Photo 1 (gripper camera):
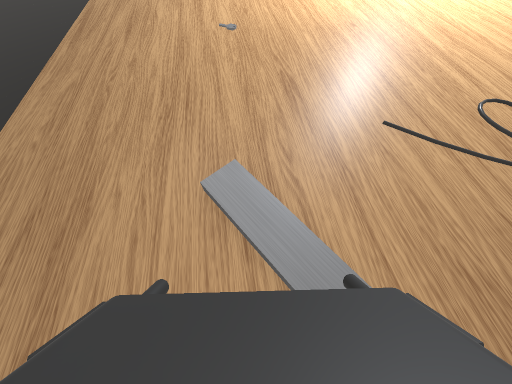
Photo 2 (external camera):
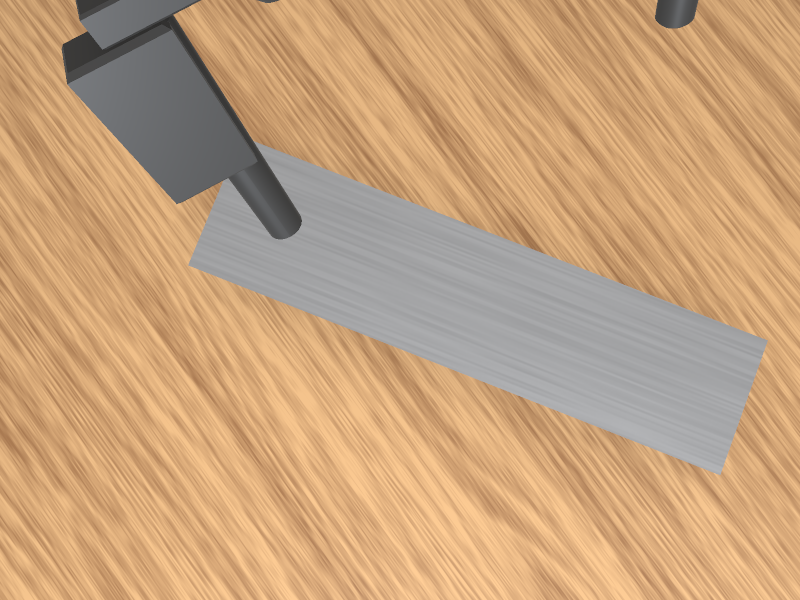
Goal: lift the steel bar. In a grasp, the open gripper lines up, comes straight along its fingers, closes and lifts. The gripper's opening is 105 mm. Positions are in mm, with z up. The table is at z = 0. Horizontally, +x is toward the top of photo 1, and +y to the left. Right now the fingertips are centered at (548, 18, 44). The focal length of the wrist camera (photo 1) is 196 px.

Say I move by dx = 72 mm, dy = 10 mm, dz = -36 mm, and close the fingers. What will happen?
It slips out of the fingers as they lift.
